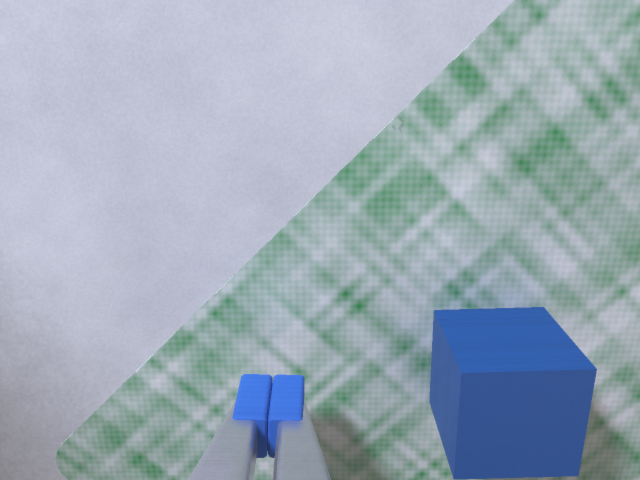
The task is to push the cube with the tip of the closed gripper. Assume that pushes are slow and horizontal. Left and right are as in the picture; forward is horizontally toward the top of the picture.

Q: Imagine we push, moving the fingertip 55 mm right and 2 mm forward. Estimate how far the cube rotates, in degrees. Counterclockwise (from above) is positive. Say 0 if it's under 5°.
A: 0

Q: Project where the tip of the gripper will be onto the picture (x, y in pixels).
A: [466, 386]

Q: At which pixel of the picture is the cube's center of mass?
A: [501, 387]

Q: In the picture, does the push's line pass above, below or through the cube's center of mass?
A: Through it
